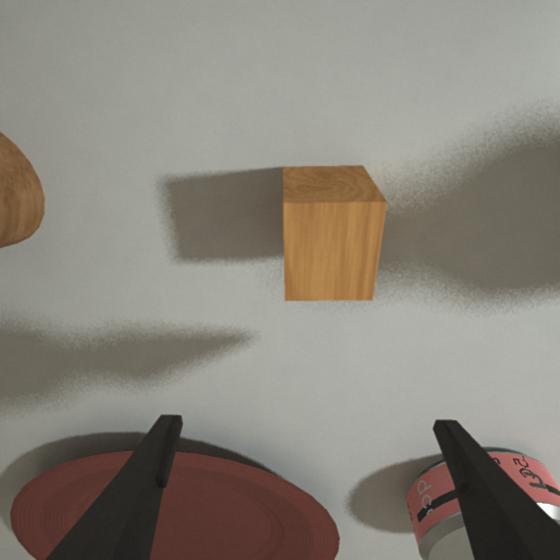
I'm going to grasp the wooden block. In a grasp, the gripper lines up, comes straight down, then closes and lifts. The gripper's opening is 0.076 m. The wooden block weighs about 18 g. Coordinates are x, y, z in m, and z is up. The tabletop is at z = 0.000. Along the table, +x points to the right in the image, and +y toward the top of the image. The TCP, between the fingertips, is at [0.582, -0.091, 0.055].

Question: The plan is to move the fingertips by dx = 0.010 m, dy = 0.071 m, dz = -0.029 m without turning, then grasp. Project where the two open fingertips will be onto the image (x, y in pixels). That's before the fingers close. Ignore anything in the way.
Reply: [208, 154] and [490, 160]

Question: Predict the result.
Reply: The fingers miss it, and close on air.

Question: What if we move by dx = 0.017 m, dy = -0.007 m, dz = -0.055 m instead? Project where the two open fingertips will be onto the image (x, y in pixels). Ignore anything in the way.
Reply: [253, 323] and [427, 327]

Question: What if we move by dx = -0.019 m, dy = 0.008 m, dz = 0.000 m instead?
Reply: [113, 400] and [374, 405]
